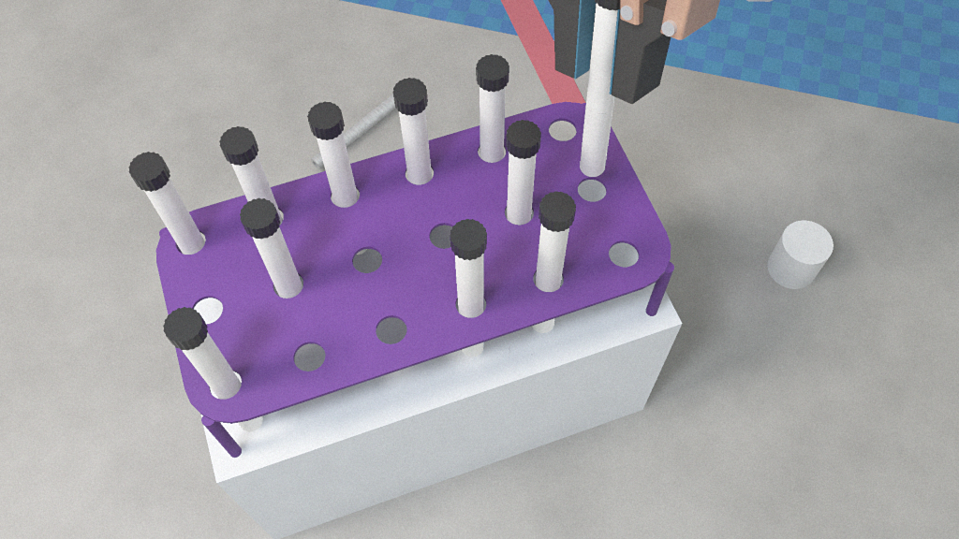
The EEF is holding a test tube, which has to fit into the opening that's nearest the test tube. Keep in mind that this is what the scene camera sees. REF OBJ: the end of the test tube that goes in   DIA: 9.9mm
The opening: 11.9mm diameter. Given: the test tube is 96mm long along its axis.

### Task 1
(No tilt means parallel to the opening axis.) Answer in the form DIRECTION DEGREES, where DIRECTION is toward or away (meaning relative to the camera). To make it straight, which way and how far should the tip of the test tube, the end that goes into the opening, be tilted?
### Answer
away 2.4

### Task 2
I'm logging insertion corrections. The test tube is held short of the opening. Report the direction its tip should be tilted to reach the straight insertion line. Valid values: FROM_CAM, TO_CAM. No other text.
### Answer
FROM_CAM

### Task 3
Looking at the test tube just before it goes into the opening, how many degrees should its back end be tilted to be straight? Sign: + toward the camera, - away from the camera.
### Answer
+2.4°

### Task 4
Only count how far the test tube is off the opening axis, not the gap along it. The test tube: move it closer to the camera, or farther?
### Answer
Closer

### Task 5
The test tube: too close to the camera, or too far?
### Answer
Too far

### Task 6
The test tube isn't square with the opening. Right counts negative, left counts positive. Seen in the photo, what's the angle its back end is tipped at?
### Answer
2.0°

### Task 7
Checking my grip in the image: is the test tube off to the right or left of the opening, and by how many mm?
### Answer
Left, 2 mm

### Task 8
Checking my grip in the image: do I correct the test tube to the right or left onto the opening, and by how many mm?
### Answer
Right, 2 mm

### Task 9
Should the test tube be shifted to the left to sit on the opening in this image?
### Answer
No
